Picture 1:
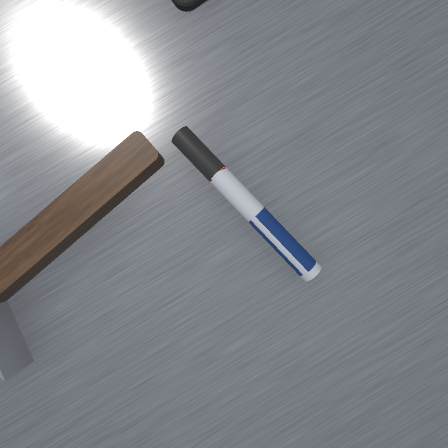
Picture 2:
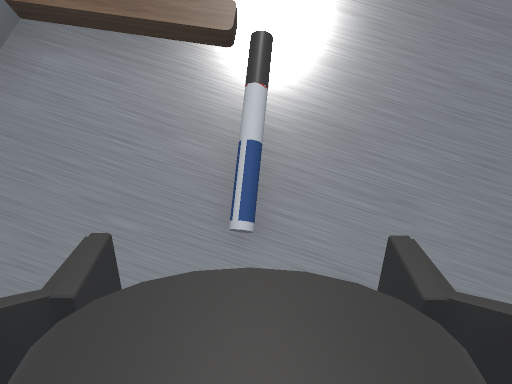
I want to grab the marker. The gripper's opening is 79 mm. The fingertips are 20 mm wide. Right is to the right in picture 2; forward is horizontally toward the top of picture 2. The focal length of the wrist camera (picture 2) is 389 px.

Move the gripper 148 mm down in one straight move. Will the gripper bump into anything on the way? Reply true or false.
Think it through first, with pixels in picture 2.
Path of the gripper's tip: (250, 265) to (250, 271)
Height above the table: 139 mm to -10 mm
After 132 mm, a finger hits the table at (319, 285).
Answer: true
